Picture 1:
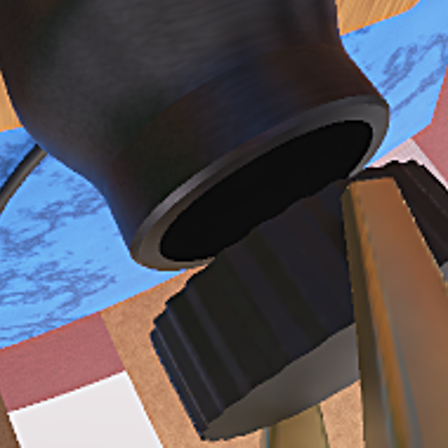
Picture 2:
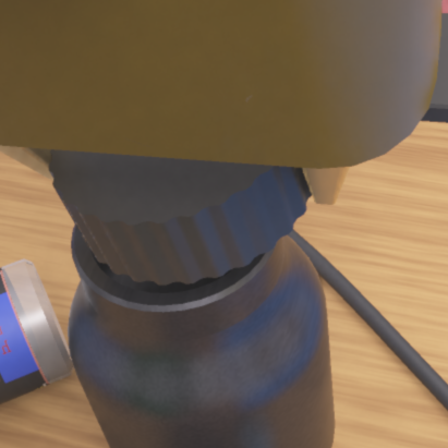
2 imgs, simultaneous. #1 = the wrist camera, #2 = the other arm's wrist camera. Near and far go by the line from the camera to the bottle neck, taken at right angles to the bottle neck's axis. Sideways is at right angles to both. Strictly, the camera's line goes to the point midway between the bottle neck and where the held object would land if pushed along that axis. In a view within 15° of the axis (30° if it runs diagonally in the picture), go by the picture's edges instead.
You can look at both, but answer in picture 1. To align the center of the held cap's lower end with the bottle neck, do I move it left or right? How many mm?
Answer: Right, 2.5 mm
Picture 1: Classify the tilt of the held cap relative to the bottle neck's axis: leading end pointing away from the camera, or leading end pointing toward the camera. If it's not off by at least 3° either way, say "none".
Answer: Away
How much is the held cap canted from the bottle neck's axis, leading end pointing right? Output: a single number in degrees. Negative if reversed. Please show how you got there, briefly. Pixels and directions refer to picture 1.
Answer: Leading end at (300, 272)
10 mm back along its center line: (330, 315)
If it were straight, that would be at (328, 317)
The difference has a component of 2.7 px right
At about 6.05 px/mm, that's 2.7 / 6.05 = 0.4 mm
Its tail end leans asin(0.4 / 10) = 2° that way, so its leading end points left
Answer: -2
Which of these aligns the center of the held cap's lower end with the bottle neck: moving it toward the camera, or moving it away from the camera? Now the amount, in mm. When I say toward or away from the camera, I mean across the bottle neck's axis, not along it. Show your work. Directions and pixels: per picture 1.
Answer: Picture 1: leading end at (300, 272), bottle neck at (271, 198)
Picture 2: leading end at (198, 190), bottle neck at (175, 225)
Let g be the gap along the axis, d the offset away from picture 1's camera, and s the offset to the right in picture 1
s ≈ -2.5 mm
In picture 1 it looks 14.3 mm out along the axis: 0.95 g + 0.3 d = 14.3
In picture 2 it looks 7.0 mm across the axis (right is positive): 1.0 d + 0.07 s = 7.0
Solving: g = 12.8 mm, d = 7.2 mm
Answer: Toward, 7.2 mm
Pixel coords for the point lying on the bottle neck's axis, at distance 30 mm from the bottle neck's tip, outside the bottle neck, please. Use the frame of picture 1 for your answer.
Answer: (363, 341)
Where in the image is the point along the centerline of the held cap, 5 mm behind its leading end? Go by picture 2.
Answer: (192, 175)
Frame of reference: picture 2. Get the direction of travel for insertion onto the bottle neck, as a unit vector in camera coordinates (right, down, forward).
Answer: [0.03, 0.65, 0.76]
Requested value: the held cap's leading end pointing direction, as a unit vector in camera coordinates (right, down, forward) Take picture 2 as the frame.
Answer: [0.18, 0.65, 0.74]
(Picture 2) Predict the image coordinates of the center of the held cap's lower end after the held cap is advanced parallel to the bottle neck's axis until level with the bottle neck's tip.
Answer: (206, 226)
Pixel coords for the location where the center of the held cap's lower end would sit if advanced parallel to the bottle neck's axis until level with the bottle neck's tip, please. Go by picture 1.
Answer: (265, 216)
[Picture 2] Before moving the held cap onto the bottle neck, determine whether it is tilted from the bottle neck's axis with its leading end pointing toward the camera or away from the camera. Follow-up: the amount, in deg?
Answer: Toward, 3°
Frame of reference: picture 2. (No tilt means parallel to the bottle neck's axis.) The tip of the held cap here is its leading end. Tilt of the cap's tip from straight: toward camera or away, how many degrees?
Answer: Toward, 3°
